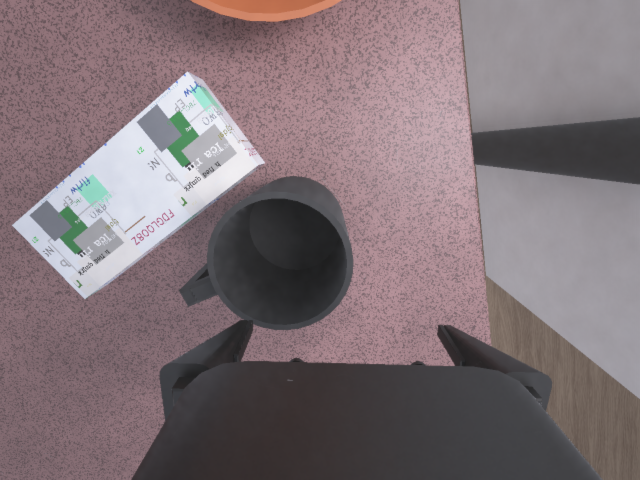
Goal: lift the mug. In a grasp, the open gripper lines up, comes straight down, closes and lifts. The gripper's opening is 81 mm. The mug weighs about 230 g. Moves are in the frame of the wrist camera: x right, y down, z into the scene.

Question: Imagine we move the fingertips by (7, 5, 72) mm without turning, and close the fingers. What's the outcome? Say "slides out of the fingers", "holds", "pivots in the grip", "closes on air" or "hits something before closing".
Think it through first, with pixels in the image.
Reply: Open fingertips: (285, 305) and (409, 308)
Their height above the table: 64 mm
Way in: a finger hits the mug at (279, 324).
Answer: hits something before closing
